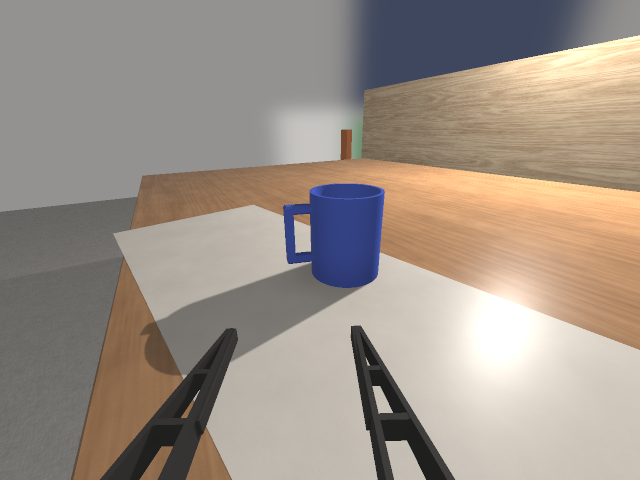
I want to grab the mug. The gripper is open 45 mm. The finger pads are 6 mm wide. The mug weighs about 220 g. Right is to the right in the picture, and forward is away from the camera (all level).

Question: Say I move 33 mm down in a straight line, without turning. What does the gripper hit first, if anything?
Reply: Nothing
